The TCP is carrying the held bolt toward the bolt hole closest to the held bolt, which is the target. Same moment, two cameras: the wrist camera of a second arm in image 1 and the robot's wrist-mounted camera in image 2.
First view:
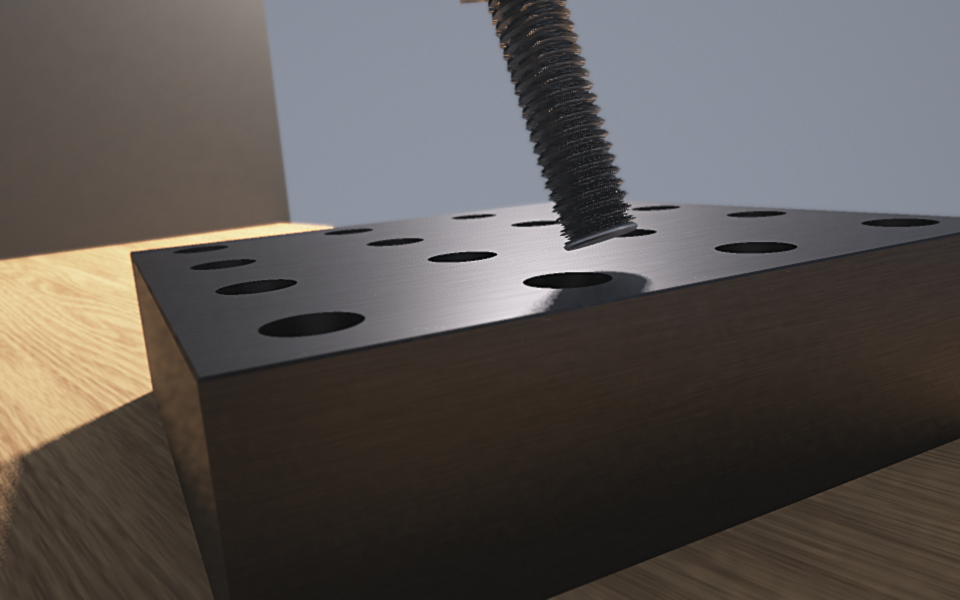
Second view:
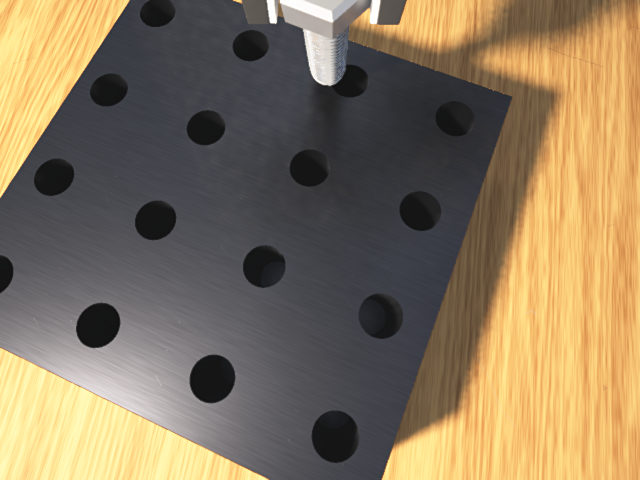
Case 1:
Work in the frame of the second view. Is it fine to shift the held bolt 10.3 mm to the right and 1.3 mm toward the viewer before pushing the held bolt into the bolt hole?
No. Tilt the held bolt's top 19° away from the viewer, pivoting on its bottom. Then make that move, and push it straight in.
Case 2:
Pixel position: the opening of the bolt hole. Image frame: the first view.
(567, 279)
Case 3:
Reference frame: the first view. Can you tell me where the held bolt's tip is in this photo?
(601, 239)
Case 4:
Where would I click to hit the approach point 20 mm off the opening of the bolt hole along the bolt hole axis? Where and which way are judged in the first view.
(562, 176)
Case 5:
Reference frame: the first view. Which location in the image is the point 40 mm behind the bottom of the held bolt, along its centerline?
(542, 53)
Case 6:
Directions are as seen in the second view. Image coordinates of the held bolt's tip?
(327, 67)
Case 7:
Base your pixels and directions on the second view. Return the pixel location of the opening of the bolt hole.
(349, 80)
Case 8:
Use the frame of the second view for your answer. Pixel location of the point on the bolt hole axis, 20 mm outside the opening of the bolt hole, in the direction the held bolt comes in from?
(353, 47)
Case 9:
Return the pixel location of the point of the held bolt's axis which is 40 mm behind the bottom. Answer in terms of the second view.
(325, 20)
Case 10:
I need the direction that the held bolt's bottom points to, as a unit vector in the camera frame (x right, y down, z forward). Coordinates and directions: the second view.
[0.04, -0.10, 0.99]
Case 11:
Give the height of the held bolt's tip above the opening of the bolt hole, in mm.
6.5 mm
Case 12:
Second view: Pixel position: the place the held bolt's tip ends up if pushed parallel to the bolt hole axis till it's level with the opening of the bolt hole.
(327, 77)
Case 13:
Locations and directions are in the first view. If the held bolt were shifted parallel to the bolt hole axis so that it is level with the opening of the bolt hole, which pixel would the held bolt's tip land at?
(602, 271)
